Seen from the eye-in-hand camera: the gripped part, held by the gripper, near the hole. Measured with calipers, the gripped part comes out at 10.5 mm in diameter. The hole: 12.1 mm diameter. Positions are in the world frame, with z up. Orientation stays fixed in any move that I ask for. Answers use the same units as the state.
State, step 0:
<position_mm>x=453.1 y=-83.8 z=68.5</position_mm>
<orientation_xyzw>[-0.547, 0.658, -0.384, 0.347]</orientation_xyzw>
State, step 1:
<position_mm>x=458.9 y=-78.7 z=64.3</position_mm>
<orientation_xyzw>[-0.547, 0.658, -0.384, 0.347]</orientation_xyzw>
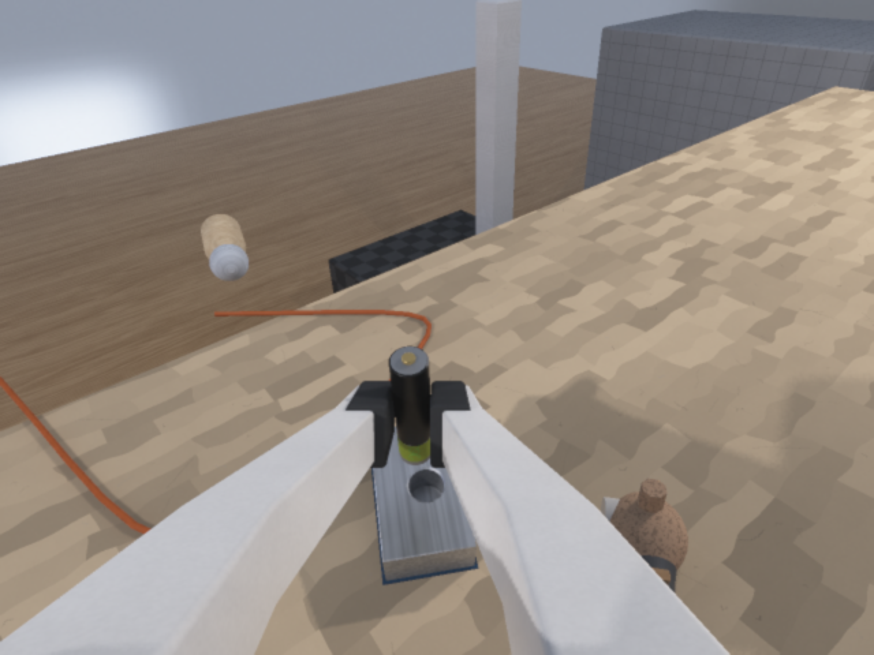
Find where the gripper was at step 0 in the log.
x=453.1 y=-83.8 z=68.5

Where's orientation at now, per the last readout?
[-0.547, 0.658, -0.384, 0.347]

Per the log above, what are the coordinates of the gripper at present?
x=458.9 y=-78.7 z=64.3

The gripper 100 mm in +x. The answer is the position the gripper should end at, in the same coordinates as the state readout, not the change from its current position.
x=558.9 y=-78.7 z=64.3
